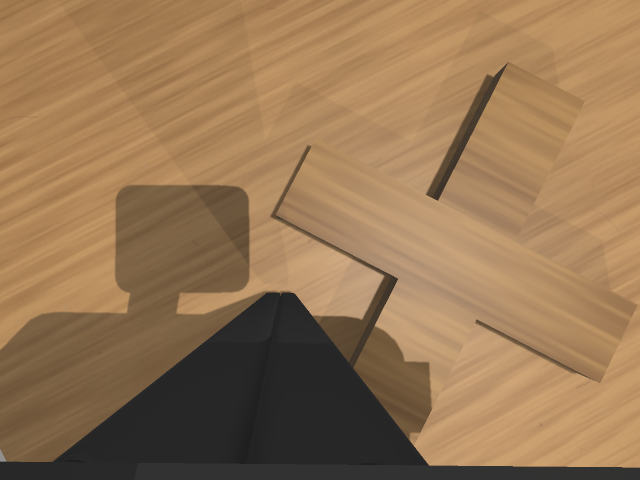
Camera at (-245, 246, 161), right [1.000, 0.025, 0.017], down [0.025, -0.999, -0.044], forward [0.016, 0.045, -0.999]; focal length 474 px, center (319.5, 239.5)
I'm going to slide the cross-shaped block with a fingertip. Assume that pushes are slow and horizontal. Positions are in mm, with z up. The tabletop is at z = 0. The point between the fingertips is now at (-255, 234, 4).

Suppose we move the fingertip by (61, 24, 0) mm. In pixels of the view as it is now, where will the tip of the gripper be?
(465, 228)

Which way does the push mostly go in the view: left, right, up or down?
right

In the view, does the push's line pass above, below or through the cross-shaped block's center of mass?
Above it

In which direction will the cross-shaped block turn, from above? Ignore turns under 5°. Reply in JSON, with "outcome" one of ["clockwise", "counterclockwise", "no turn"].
{"outcome": "clockwise"}

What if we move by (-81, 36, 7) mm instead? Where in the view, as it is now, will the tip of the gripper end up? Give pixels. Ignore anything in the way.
(25, 179)
